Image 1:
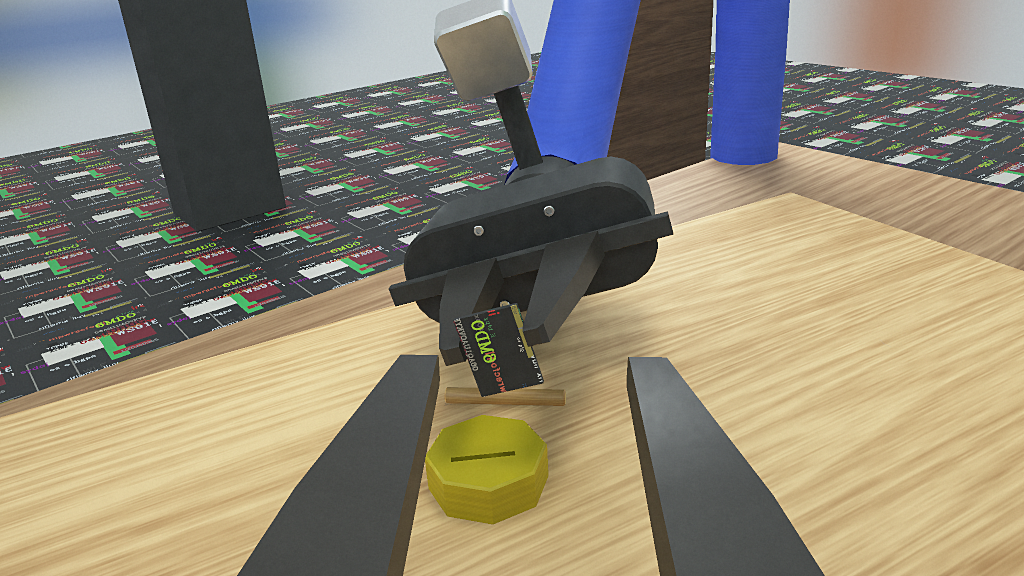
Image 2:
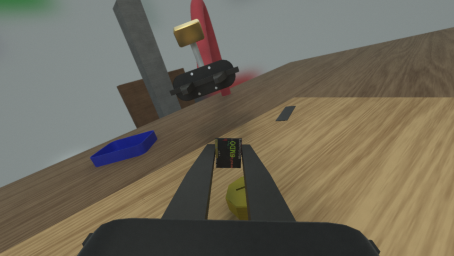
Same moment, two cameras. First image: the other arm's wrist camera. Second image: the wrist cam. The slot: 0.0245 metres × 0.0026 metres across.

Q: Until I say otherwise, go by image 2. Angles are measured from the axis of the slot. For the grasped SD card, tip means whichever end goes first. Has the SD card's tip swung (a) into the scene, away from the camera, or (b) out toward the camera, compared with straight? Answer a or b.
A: a
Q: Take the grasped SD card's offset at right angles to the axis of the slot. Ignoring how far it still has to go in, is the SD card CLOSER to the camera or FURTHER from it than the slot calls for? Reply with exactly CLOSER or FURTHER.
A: CLOSER
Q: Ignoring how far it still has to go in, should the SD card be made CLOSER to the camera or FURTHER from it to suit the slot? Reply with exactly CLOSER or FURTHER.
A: FURTHER
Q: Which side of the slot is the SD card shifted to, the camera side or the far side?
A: The camera side, 1.5 mm.
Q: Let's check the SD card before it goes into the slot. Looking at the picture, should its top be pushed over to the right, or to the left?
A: Left
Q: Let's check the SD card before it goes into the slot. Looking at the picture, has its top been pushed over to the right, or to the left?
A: Right
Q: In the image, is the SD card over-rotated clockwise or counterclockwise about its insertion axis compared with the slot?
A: clockwise
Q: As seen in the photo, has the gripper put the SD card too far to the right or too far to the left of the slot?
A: It has put it too far to the left.
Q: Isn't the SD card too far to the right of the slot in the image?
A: No
